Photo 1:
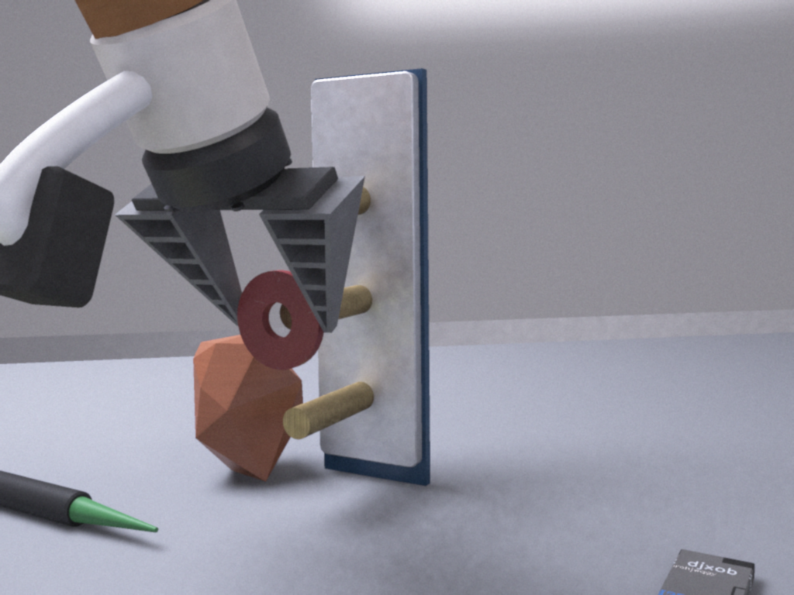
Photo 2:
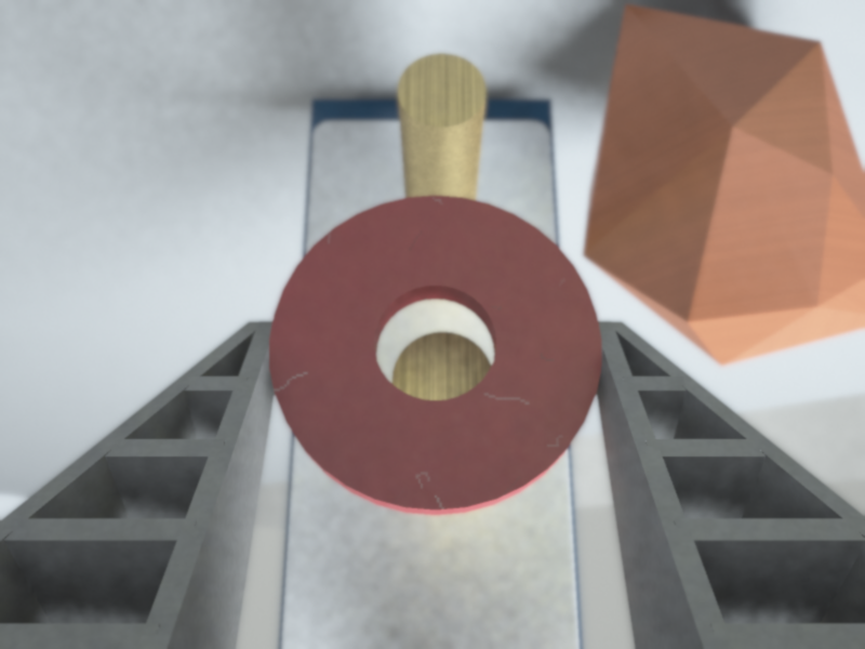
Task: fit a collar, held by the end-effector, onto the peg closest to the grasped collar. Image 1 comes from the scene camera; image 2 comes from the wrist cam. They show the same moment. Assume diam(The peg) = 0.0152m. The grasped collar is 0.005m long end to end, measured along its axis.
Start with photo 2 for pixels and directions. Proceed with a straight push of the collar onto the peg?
No. Shift the collar 1.1 mm to the right and 1.0 mm toward the viewer. Then push it straight on.
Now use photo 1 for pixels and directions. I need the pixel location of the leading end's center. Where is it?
[283, 319]
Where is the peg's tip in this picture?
[293, 314]
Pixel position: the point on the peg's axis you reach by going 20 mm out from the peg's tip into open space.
[266, 320]
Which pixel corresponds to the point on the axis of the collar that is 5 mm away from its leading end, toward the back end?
[276, 320]
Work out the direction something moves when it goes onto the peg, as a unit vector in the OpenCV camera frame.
[0.47, -0.11, 0.87]
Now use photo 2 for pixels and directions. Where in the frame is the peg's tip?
[442, 379]
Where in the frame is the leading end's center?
[435, 353]
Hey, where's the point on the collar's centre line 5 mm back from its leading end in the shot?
[435, 341]
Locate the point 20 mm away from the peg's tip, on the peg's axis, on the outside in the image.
[444, 332]
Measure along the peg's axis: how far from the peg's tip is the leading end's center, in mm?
8.9 mm
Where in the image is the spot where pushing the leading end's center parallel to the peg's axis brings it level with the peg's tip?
[435, 372]
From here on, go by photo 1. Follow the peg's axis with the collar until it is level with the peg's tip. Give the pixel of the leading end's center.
[295, 316]
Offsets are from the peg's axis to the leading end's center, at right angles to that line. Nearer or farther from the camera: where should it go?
farther
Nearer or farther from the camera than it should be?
nearer
